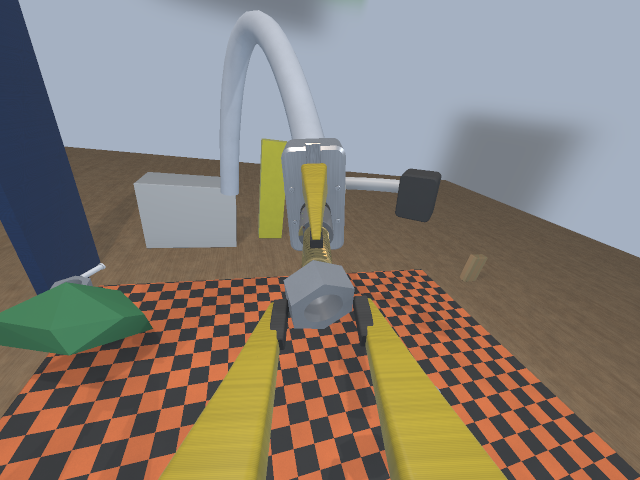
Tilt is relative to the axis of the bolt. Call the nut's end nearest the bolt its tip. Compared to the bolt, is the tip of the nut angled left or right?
Left.
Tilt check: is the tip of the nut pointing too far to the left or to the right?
left
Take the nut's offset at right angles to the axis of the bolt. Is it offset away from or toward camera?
Toward
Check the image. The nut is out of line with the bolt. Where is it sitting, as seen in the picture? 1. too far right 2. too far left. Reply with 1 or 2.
2
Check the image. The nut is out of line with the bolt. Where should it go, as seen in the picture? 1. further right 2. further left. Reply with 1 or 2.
1
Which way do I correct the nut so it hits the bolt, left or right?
right
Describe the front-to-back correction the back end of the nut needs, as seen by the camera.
Leaning toward the camera
